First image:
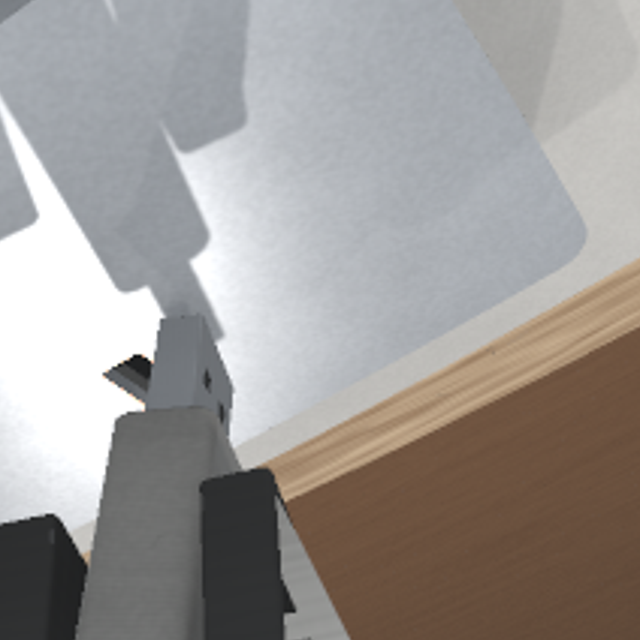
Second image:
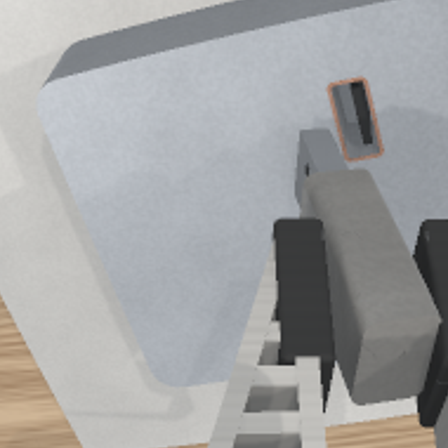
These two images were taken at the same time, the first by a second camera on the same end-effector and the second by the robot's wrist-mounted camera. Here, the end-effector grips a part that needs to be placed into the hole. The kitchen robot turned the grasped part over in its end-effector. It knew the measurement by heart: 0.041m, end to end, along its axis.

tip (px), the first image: (197, 353)
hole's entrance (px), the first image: (153, 387)
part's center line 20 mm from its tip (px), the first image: (175, 525)
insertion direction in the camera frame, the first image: [-0.17, -0.73, 0.66]
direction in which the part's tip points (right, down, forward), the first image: [0.13, -0.72, 0.68]
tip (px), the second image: (311, 161)
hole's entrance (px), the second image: (355, 120)
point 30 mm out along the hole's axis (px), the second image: (361, 232)
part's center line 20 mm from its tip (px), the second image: (348, 248)
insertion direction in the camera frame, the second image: [0.11, -0.59, 0.80]
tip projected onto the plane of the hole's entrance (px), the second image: (311, 153)
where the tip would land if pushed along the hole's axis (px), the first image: (193, 336)
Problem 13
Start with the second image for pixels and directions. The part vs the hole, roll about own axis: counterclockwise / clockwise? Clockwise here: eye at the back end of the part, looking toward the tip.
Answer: clockwise
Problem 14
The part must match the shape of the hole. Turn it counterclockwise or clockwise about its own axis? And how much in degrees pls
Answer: 18° counterclockwise
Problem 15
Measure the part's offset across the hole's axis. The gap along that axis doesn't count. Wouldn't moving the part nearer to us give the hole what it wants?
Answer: Yes
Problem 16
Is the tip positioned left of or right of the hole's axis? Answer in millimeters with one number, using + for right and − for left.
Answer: -6.8
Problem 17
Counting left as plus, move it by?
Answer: -6.8 mm
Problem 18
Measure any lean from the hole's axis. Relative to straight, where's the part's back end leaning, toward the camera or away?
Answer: It's leaning away from the camera.
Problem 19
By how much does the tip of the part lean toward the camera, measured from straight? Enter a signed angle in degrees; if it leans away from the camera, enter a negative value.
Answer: 8°
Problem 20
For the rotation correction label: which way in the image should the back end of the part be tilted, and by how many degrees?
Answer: Left, 16°
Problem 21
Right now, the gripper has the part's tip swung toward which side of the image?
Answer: Left
